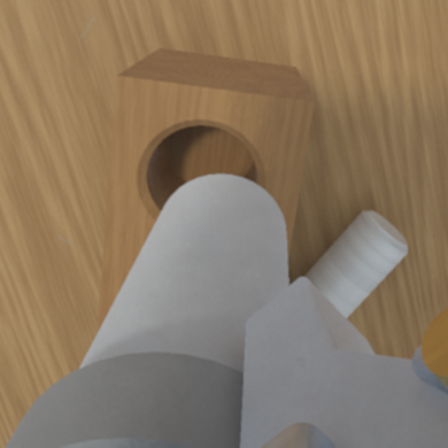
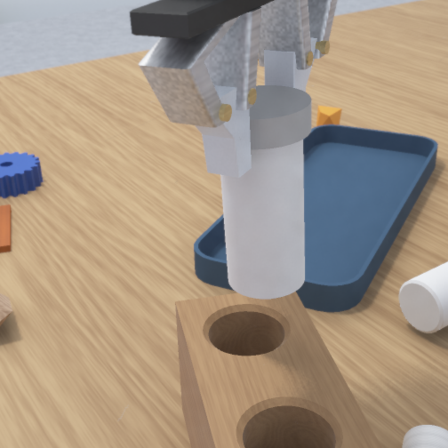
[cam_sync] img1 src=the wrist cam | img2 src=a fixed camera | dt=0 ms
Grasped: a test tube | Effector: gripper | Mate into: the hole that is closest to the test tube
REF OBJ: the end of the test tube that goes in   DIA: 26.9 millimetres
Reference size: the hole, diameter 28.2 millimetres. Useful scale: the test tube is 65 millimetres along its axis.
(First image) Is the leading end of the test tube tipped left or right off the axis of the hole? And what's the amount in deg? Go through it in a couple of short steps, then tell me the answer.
Leading end at (222, 232)
30 mm back along its center line: (202, 324)
If it were straight, that would be at (210, 326)
The difference has a component of 8.2 px left
At about 6.56 px/mm, that's 8.2 / 6.56 = 1.2 mm
Its rear end leans asin(1.2 / 30) = 2° that way, so its leading end points right
Final answer: right, 2 deg
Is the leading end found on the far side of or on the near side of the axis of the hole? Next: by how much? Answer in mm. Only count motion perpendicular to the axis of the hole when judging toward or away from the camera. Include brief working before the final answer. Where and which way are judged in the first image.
The first image: leading end at (222, 232), hole at (201, 181)
The second image: leading end at (266, 279), hole at (246, 328)
Let g be the gap along the axis, d the offset away from the first image's camera, and s the offset to the right in the first image
s ≈ 7.1 mm
In the first image it looks 9.1 mm out along the axis: 0.38 g + 0.92 d - 0.07 s = 9.1
In the second image it looks 17.0 mm out along the axis: 0.81 g - 0.58 d + 0.1 s = 17.0
Solving: g = 21.3 mm, d = 1.6 mm
Final answer: far side, 1.6 mm
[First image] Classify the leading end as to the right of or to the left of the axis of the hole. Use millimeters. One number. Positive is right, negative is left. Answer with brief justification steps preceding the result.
Leading end at (222, 232), hole at (201, 181)
Gap along the axis ≈ 21.3 mm
Pushed straight in, it lands at (227, 192)
Its miss has a component of 28.2 px right
Scale that way ≈ 3.99 px/mm
Offset = 28.2 / 3.99 = 7.1 mm
Final answer: 7.1
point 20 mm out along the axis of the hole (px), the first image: (191, 217)
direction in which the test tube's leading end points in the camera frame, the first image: [0.02, -0.21, 0.98]
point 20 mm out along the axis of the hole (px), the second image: (246, 282)
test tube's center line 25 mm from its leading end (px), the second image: (263, 217)
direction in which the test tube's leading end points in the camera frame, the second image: [0.07, 0.87, 0.48]
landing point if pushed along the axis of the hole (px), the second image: (266, 329)
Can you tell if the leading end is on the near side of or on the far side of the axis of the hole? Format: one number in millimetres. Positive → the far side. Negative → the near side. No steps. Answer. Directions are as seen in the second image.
-0.3
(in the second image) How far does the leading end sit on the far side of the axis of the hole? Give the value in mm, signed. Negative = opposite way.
-0.3
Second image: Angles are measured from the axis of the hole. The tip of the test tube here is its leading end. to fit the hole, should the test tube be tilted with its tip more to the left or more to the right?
left
